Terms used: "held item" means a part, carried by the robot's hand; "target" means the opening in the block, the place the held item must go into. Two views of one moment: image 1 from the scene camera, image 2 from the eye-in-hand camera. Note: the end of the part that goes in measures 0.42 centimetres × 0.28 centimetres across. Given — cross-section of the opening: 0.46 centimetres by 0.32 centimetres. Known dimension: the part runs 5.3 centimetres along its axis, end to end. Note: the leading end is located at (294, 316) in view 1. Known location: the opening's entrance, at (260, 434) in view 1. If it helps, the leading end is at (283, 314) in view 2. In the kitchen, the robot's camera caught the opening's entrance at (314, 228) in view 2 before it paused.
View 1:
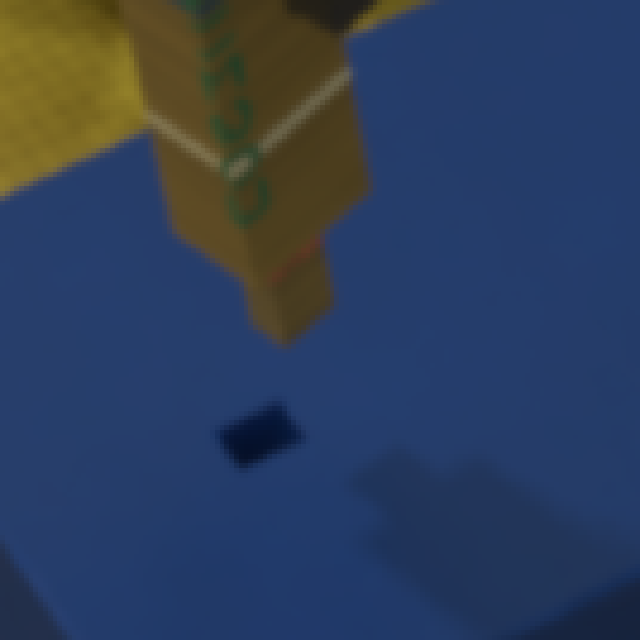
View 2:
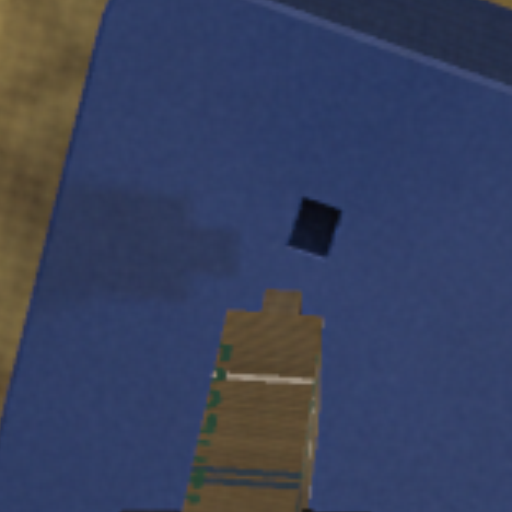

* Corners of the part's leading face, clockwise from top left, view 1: (252, 327), (302, 282), (336, 306), (286, 351)
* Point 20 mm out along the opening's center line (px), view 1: (257, 223)
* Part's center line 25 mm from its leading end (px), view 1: (236, 39)
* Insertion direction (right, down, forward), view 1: [0.04, 0.56, 0.83]
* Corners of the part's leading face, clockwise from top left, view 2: (265, 287), (302, 290), (301, 340), (264, 337)
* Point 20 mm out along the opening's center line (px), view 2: (272, 356)
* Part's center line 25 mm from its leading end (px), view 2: (256, 470)
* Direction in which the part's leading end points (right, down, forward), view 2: [-0.02, -0.52, 0.85]
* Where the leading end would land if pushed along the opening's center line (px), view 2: (304, 251)
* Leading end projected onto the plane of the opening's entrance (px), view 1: (294, 421)

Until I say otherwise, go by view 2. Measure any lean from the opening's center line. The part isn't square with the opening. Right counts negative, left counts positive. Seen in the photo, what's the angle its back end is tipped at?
-4°

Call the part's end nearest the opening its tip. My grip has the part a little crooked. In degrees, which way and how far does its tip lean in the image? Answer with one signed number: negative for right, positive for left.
4°

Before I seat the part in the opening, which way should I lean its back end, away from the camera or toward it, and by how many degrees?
Away from the camera, by 6 degrees.

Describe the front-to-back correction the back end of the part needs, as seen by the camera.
Leaning away from the camera

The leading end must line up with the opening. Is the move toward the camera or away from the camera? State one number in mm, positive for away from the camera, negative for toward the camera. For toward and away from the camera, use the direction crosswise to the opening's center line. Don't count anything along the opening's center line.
-2.3

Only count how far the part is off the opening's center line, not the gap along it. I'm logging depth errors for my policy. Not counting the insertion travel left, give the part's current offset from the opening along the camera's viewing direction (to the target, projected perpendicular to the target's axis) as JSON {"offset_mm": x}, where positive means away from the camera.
{"offset_mm": 2.3}

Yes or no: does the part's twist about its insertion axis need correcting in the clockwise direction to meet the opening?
Yes

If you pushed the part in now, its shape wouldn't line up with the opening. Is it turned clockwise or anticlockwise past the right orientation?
It's turned anticlockwise past it.

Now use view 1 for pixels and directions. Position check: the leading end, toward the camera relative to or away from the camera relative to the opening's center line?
Away

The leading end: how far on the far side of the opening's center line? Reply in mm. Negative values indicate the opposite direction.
1.0
